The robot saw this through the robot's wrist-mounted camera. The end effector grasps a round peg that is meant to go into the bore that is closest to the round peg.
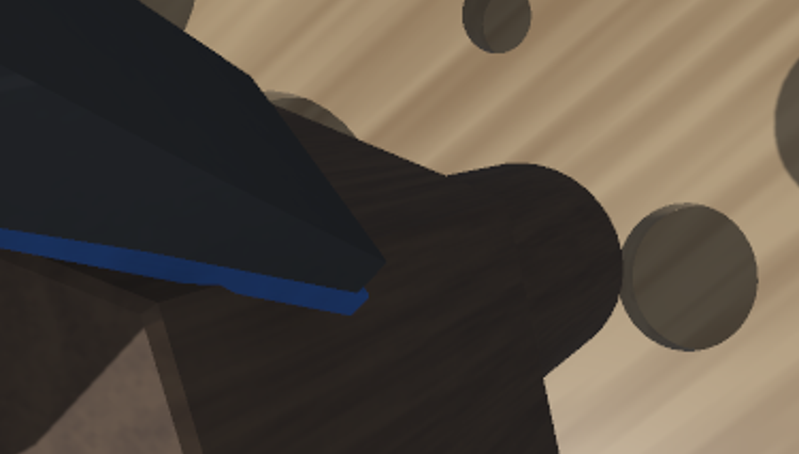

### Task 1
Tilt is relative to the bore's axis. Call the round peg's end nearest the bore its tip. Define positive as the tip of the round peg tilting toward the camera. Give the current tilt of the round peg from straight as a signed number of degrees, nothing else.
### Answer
-8

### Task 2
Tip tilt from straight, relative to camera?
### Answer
8° away from the camera.

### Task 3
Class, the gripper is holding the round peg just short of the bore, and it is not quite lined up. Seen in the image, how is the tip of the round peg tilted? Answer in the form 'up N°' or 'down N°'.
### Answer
up 8°

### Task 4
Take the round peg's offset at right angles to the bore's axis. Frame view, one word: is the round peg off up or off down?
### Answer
up

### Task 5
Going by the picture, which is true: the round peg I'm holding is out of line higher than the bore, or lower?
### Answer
higher

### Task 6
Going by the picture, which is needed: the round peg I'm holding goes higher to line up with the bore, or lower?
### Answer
lower

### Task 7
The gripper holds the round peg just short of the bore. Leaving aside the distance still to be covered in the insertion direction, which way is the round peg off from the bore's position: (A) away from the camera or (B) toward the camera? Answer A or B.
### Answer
A
